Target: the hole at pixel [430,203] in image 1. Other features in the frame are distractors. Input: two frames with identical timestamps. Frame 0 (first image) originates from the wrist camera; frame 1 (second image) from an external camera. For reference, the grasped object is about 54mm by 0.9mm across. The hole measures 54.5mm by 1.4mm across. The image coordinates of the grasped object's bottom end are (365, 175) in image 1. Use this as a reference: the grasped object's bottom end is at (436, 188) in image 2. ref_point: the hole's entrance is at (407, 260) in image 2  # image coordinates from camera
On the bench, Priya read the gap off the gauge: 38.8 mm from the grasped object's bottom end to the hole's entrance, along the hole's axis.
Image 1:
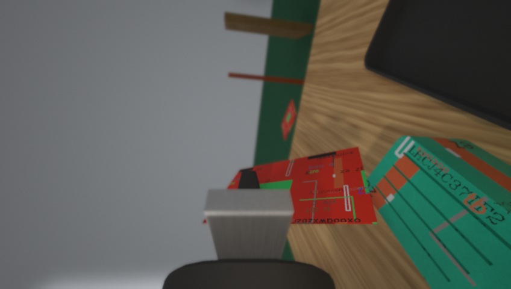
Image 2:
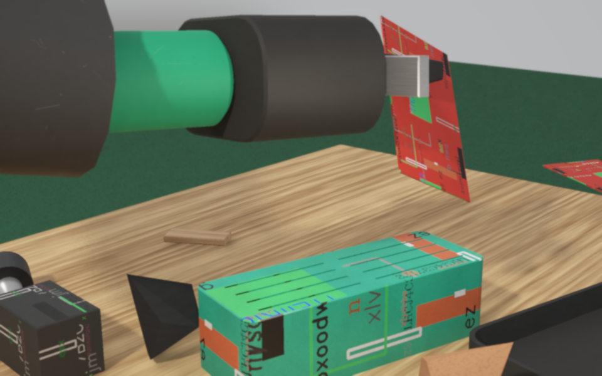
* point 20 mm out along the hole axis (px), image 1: (395, 202)
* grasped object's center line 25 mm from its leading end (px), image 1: (310, 181)
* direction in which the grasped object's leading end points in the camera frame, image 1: [0.83, -0.23, -0.51]
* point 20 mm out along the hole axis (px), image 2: (408, 221)
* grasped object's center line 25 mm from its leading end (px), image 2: (429, 141)
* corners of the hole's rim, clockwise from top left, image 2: (363, 271), (446, 249), (448, 250), (365, 272)
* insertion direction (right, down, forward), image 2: [0.01, 0.96, 0.28]
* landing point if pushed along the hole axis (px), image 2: (433, 265)
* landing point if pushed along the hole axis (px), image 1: (437, 177)
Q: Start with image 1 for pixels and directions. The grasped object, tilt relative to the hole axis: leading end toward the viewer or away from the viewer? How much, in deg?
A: 41 degrees toward
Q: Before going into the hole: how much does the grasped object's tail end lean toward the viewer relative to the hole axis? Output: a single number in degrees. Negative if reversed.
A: -41
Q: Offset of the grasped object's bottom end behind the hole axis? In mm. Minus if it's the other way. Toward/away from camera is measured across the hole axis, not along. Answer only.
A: -5
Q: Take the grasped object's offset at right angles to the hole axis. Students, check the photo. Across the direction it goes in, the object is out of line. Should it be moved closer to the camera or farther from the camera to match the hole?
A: Farther
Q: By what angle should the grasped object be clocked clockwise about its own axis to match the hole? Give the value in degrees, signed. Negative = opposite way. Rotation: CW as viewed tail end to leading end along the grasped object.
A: 13
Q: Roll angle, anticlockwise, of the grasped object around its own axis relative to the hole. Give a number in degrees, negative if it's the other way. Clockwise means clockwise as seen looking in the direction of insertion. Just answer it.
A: 13
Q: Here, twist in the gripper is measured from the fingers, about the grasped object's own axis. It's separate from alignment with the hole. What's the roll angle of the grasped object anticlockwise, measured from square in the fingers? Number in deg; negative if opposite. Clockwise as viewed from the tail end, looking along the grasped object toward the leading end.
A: 9
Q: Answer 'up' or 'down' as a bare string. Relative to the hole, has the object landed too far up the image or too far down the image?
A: up
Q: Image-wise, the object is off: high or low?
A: High
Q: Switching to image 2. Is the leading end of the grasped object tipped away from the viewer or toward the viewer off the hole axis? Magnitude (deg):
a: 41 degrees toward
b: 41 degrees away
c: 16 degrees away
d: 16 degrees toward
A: a
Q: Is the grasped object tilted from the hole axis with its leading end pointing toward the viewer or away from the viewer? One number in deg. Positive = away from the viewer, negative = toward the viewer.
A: -41
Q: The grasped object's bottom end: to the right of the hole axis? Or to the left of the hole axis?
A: right
